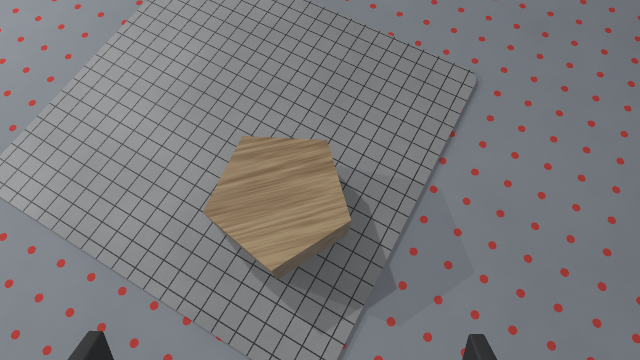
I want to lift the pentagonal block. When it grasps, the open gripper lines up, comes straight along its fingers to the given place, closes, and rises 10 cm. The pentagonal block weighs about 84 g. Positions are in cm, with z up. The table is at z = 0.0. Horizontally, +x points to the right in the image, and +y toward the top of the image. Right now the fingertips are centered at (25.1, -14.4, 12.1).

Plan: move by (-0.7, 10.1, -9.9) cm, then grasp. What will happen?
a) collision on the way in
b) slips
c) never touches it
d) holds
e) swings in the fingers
d

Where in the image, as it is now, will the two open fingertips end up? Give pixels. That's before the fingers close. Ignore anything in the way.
(213, 161) and (374, 161)
